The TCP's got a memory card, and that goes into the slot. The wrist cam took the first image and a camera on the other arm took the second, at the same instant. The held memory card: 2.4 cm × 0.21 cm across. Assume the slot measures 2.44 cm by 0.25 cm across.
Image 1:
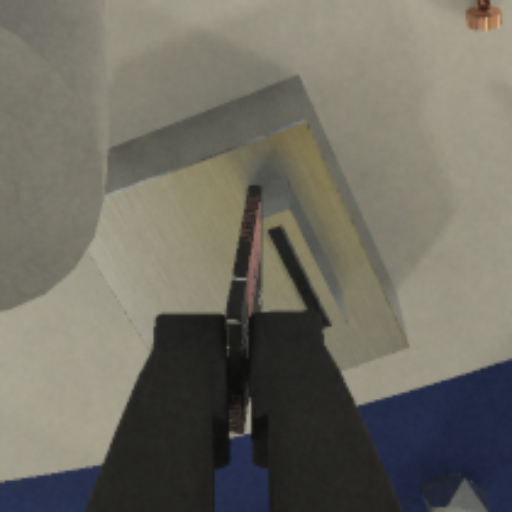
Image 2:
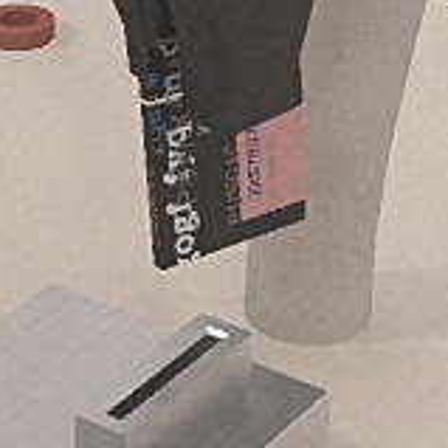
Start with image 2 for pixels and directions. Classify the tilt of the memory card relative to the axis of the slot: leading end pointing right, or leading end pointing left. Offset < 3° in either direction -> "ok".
right
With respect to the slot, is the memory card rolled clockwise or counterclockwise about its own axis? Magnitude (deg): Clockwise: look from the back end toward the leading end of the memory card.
clockwise, 22°
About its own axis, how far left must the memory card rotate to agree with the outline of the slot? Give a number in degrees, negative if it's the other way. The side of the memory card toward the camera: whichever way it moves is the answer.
-22
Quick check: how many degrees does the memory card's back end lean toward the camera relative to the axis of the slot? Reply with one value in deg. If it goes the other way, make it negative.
-4
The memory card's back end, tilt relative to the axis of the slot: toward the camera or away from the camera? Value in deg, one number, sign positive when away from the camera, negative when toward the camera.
4
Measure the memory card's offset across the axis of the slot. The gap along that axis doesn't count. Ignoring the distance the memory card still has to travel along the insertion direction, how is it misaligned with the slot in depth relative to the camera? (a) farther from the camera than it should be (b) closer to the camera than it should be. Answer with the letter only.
a
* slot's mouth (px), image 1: [299, 280]
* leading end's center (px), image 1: [255, 245]
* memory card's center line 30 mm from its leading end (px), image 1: [236, 367]
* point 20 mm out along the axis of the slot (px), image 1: [305, 349]
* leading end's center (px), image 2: [231, 242]
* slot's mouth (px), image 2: [165, 371]
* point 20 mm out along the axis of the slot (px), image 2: [168, 244]
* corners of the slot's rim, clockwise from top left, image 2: [104, 410], [207, 329], [222, 334], [120, 417]
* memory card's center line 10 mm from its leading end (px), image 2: [227, 177]
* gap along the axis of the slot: 11.3 mm
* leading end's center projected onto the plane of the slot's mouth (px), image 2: [228, 312]
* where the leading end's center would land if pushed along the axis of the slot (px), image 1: [254, 209]
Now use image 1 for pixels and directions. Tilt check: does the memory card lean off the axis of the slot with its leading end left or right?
right
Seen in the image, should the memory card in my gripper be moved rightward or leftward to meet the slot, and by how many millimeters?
Rightward, 7.1 mm
